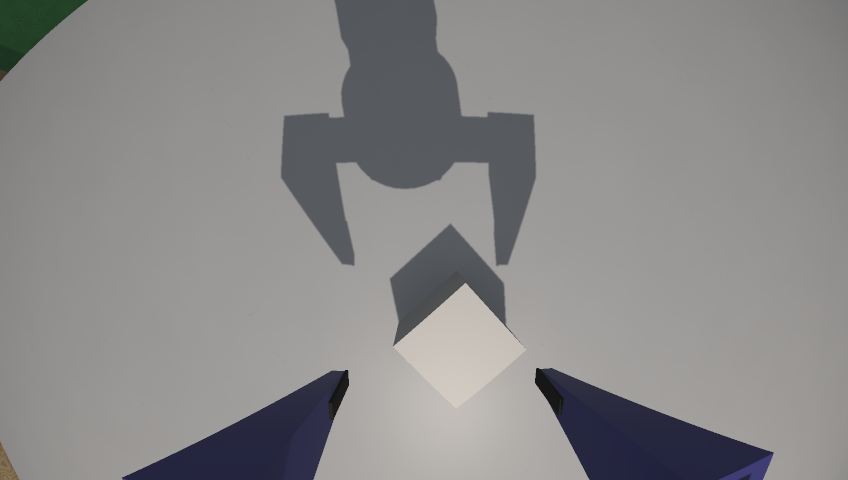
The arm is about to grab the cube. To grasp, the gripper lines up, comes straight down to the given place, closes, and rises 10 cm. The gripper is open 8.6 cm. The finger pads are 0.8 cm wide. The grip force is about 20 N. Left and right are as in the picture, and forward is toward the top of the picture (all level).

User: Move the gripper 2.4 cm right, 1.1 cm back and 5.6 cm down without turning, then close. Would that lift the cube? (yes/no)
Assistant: no

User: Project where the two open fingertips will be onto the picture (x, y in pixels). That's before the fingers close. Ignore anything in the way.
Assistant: (405, 357) and (543, 353)

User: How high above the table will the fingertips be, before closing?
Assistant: 2.4 cm

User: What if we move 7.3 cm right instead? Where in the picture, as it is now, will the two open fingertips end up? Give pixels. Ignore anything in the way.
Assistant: (507, 376) and (660, 359)

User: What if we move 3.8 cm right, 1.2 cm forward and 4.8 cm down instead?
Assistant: (429, 325) and (571, 320)

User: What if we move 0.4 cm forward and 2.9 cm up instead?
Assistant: (334, 397) and (556, 394)

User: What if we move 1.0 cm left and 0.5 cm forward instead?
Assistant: (326, 365) and (515, 366)

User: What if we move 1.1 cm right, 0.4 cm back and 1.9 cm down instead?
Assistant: (376, 370) and (543, 366)

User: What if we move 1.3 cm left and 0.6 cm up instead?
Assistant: (317, 381) and (511, 382)

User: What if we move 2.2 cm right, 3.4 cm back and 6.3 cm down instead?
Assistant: (404, 388) and (535, 383)

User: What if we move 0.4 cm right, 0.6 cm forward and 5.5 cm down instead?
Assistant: (372, 331) and (515, 330)
